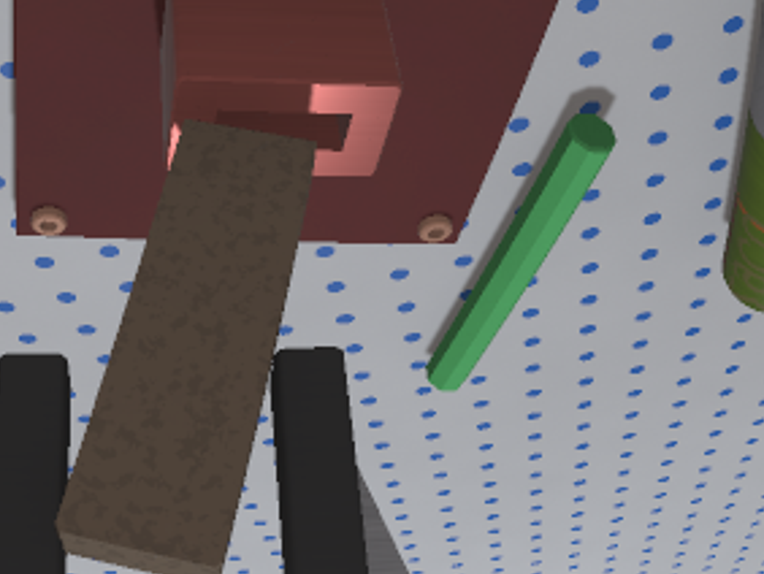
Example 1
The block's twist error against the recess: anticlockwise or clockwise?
The twist error is anticlockwise.

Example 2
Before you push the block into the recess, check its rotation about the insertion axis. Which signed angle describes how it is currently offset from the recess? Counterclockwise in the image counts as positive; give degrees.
+5°

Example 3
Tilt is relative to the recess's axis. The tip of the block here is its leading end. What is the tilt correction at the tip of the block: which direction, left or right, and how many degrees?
Left, 15°

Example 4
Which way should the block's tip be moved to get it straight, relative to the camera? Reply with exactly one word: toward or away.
toward

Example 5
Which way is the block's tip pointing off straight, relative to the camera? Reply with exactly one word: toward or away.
away

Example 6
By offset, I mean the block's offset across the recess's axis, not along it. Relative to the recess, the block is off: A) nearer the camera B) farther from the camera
A

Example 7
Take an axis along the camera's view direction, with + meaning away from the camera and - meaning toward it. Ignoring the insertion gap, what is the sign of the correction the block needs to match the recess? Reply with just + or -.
+

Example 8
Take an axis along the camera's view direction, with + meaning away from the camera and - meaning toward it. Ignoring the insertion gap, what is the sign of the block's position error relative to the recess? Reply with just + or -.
-

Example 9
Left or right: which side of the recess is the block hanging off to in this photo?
left
